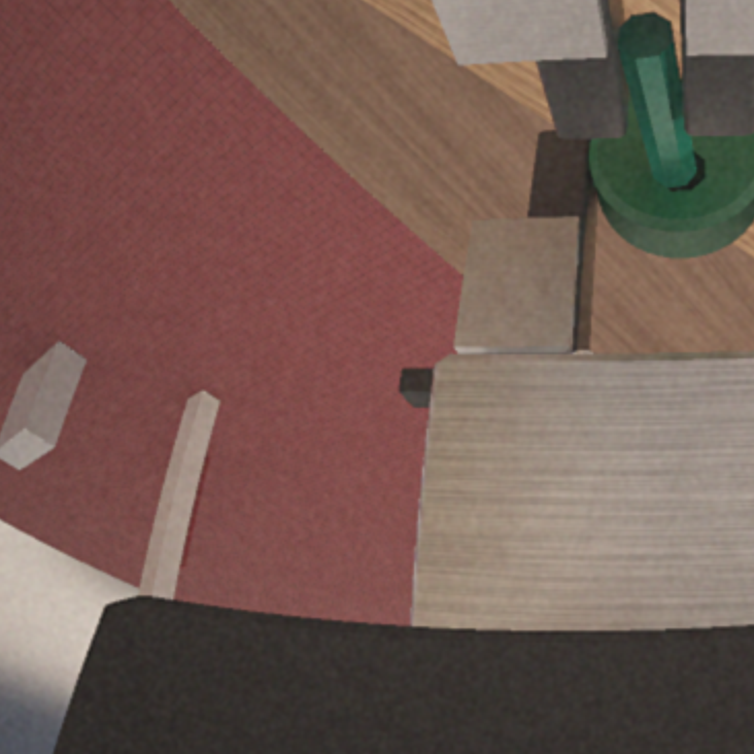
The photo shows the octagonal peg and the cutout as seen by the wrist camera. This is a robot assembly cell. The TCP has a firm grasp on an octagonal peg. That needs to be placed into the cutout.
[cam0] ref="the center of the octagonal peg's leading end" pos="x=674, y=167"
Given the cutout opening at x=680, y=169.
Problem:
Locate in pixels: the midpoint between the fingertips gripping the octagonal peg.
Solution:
x=656, y=99
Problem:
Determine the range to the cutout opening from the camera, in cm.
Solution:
17.1 cm
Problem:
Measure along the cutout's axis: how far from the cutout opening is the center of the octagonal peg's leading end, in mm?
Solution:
0.6 mm
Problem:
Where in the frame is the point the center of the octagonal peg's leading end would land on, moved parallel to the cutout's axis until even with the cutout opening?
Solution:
x=674, y=168
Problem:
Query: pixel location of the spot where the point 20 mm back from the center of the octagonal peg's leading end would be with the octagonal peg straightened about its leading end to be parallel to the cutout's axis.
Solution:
x=670, y=115
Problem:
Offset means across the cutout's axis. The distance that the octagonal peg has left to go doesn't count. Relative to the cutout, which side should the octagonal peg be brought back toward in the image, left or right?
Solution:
Right
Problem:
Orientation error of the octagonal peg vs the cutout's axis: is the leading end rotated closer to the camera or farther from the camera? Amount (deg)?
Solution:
3 deg farther
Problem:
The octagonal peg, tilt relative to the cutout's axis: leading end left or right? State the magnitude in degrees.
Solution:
4 deg right
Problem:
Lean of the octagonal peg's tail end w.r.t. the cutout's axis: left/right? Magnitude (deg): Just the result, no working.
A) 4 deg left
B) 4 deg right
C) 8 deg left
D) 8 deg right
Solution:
A
